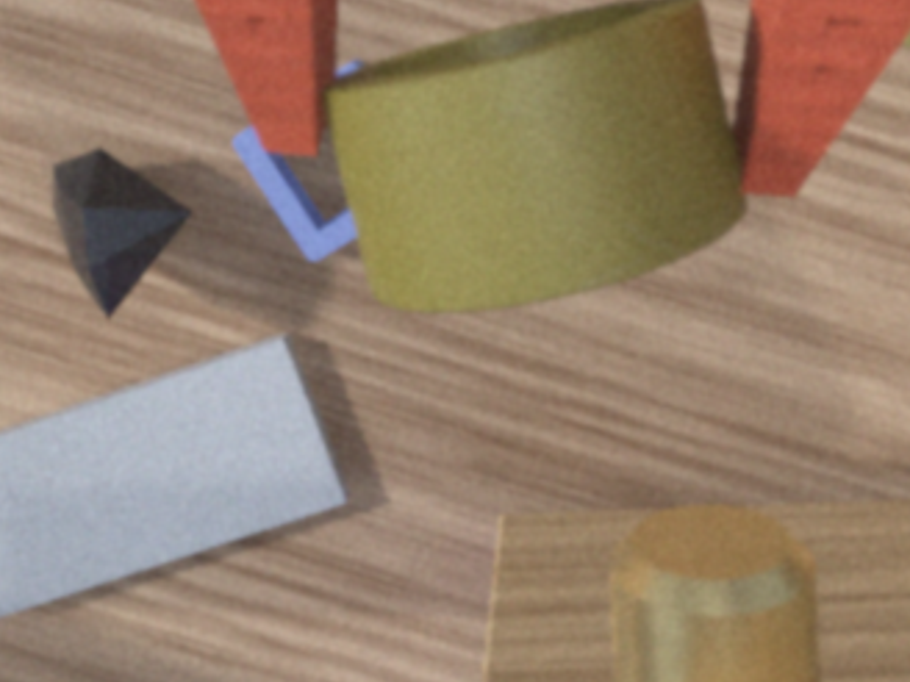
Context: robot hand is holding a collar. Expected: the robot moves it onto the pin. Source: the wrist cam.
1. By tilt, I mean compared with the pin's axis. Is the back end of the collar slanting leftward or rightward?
It slants leftward.
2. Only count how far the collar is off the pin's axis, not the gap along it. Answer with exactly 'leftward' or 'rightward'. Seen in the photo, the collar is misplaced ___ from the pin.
leftward
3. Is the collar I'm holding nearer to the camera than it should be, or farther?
It's nearer than it should be.
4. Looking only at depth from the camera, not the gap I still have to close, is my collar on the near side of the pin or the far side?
It's on the near side.
